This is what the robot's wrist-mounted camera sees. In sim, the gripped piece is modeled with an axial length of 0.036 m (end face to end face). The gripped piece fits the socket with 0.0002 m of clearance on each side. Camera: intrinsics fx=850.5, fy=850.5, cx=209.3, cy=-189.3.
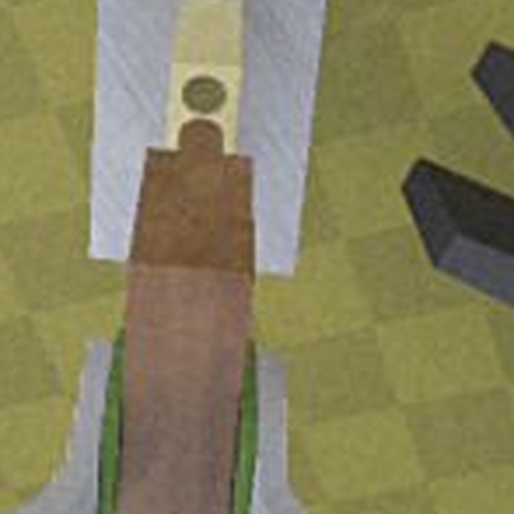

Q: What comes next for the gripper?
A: It's lined up and straight, so slide it straight in.

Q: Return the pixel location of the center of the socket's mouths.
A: (197, 185)

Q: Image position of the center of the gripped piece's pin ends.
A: (194, 230)

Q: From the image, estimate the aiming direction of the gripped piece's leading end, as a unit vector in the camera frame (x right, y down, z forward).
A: [0.04, -0.28, 0.96]

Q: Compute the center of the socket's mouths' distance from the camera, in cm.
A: 16.2 cm

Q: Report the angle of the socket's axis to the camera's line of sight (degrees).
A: 40 deg

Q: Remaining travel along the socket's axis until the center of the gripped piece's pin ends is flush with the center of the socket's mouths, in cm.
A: 1.04 cm

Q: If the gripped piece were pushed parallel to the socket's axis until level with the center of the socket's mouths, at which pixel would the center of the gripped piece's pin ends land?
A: (197, 185)

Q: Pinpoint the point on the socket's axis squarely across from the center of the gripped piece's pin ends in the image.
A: (194, 230)

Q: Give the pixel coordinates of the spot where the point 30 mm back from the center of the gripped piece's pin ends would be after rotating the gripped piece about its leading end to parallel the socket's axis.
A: (180, 406)
